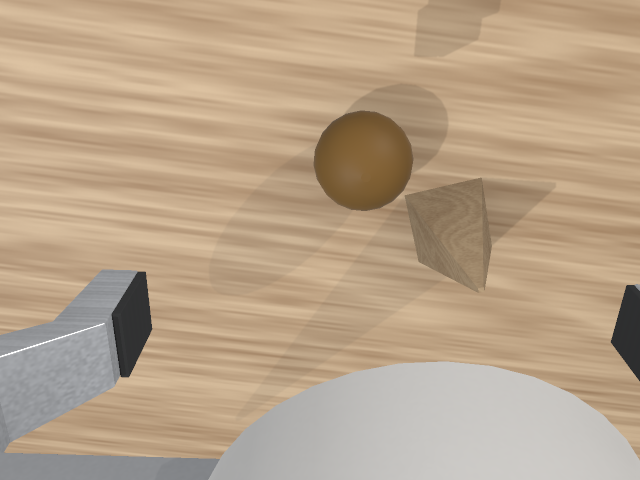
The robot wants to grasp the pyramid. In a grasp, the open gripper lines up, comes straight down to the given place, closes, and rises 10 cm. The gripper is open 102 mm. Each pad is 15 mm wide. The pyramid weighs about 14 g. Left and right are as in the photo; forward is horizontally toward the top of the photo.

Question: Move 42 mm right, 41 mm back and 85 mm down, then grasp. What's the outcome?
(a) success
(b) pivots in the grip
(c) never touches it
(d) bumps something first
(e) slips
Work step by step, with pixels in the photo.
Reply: Open fingertips: (336, 280) and (607, 288)
Their height above the table: 42 mm
Way in: clear.
The fingers overlap it by 18 mm from their tips.
Width at the pads: 12 mm
Once gripped, the pads press on it about 20° from head-on.
Weight: about 14 g
Center of mass: (456, 236), 3 mm horizontally from the middle of where it's gripped
The pads can hold that.
Answer: a

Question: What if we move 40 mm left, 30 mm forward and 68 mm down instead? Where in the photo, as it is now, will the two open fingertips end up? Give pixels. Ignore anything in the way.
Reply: (67, 99) and (405, 108)

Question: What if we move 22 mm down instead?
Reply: (173, 256) and (579, 267)
